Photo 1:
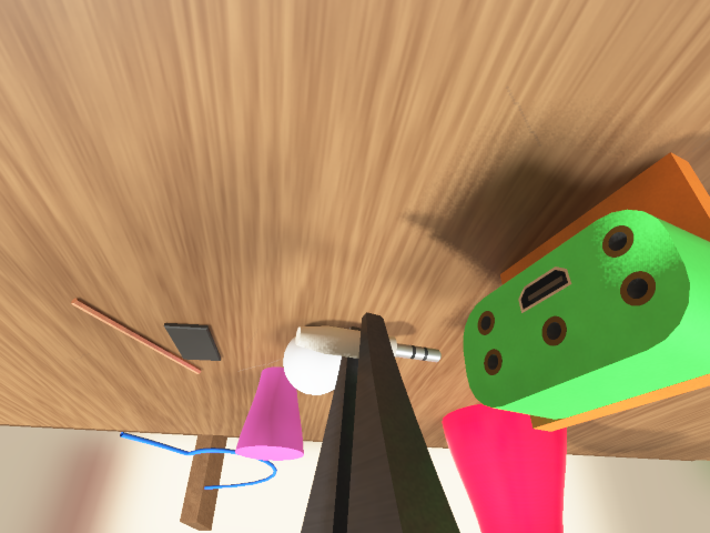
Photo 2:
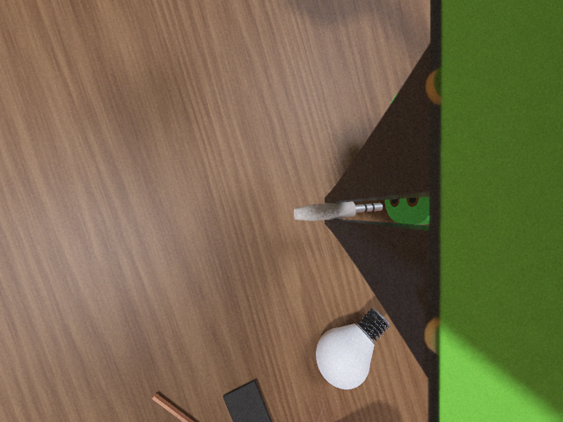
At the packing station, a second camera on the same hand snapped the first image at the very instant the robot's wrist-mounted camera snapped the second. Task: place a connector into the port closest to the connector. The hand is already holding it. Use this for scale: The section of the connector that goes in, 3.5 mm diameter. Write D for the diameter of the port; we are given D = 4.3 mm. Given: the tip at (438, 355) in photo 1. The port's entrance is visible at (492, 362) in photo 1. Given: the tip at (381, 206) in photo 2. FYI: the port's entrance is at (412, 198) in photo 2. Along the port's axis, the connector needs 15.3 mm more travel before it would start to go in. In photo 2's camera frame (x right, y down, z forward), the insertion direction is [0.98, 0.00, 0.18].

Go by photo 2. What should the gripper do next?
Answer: Tilt the connector's tail end 4.8° toward the top of the picture and 2.1° away from the viewer, pivoting on its tip. Shift the connector 3.6 mm toward the top of the picture. Then guide it straight in.
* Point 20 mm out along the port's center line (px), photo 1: (431, 347)
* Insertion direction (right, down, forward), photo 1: [0.90, 0.26, 0.35]
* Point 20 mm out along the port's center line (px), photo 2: (371, 198)
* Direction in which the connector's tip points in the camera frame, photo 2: [0.97, -0.08, 0.21]
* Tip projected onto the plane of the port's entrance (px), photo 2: (412, 206)
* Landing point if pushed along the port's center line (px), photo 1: (484, 366)

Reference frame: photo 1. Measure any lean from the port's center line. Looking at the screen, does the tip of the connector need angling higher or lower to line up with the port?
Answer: Lower
